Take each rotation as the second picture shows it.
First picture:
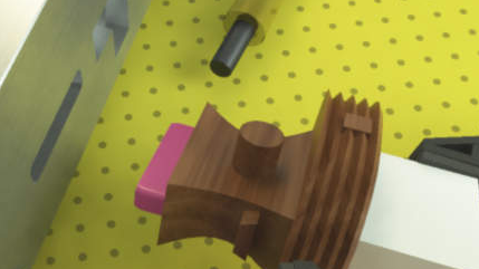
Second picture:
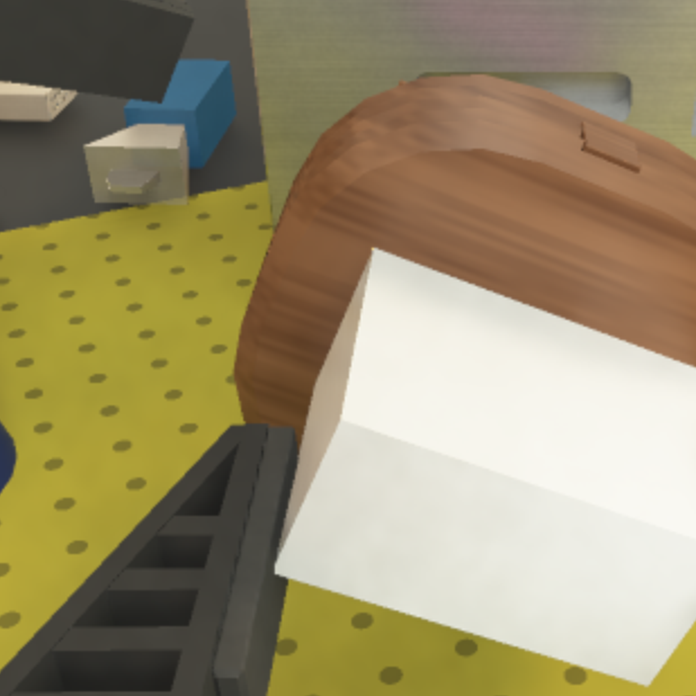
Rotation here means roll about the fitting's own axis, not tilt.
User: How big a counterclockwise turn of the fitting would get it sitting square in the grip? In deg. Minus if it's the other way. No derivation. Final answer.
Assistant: 23
